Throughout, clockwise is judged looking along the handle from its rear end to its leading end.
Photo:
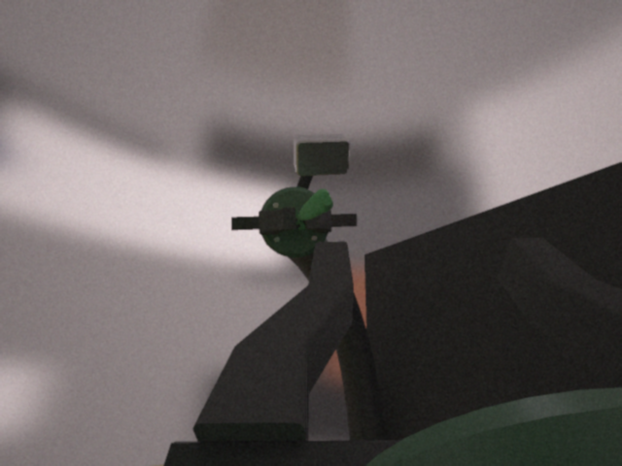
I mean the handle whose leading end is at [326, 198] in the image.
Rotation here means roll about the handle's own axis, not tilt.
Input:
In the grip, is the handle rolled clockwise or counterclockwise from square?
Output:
Clockwise
